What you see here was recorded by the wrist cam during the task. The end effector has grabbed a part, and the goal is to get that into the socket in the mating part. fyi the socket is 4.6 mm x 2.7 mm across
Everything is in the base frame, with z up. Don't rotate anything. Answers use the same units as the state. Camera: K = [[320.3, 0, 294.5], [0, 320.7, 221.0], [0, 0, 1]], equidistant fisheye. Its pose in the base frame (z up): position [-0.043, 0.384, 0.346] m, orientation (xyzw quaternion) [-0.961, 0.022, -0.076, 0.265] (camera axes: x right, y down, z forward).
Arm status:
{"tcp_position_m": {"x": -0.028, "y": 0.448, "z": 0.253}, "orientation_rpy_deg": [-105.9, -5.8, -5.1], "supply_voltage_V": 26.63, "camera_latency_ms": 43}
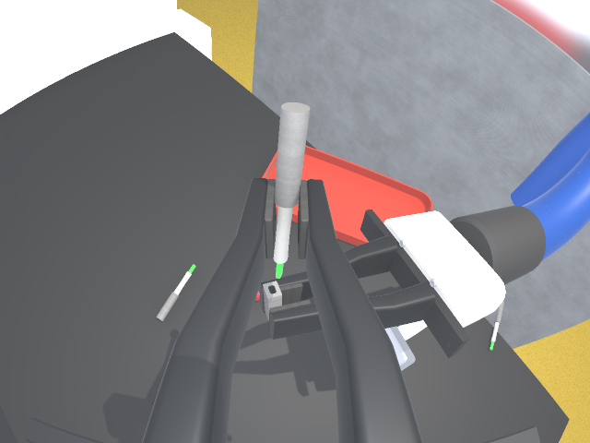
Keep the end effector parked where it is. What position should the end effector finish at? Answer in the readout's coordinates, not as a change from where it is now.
{"x": -0.028, "y": 0.448, "z": 0.253}
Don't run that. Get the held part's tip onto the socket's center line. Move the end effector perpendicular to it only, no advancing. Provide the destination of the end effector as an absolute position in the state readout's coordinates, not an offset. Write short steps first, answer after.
Now at {"x": -0.028, "y": 0.448, "z": 0.253}
Move by {"x": -0.003, "y": 0.002, "z": -0.001}
x: -0.028 - 0.003 = -0.031
y: 0.448 + 0.002 = 0.450
z: 0.253 - 0.001 = 0.252
Answer: {"x": -0.031, "y": 0.450, "z": 0.252}
